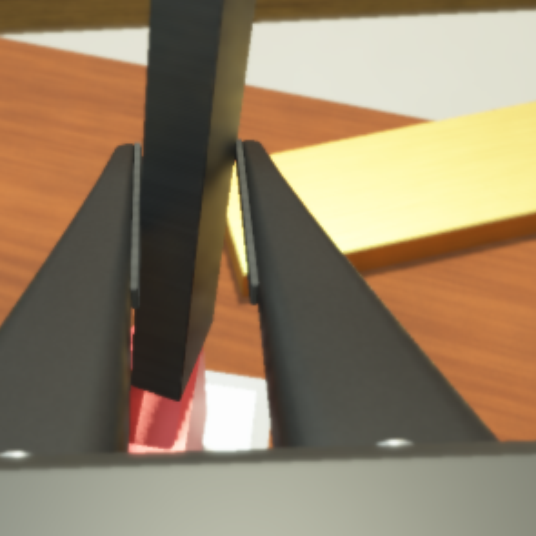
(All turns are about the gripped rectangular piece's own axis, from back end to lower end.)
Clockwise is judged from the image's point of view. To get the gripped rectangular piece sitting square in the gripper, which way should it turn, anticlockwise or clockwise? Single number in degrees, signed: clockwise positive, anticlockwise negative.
-20
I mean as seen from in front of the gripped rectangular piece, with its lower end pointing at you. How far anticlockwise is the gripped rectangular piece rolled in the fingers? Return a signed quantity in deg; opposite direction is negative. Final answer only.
20
